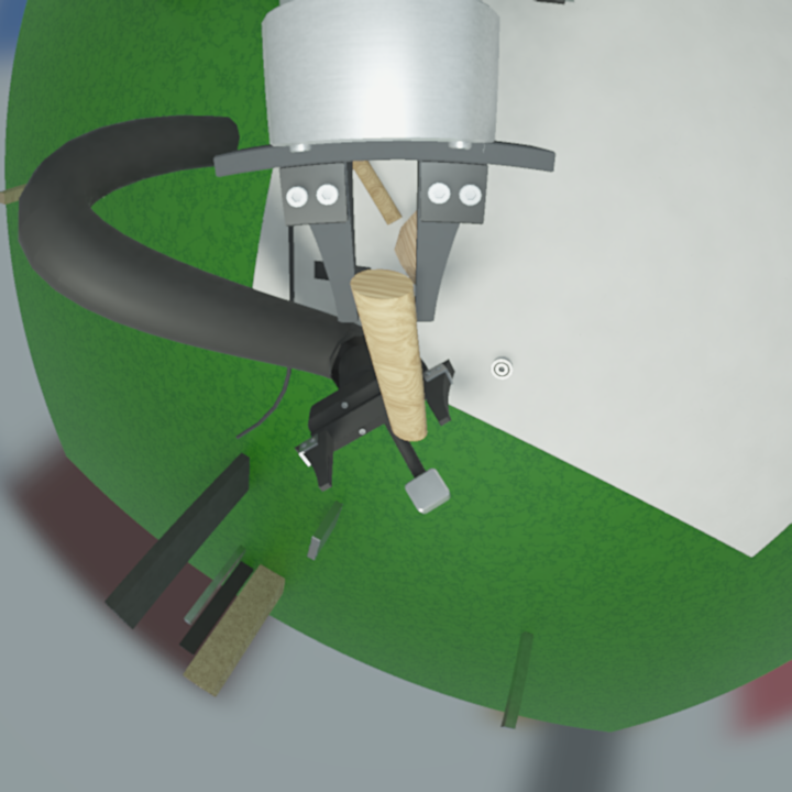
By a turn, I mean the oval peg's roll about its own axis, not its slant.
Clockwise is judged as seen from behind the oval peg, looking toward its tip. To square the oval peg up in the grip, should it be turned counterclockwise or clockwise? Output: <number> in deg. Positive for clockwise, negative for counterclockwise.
-18.1

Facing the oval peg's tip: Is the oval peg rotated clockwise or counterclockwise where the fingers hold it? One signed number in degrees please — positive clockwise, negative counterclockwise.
-18.1

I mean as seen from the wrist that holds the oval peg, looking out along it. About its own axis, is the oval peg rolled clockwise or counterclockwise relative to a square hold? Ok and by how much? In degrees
18.1° clockwise
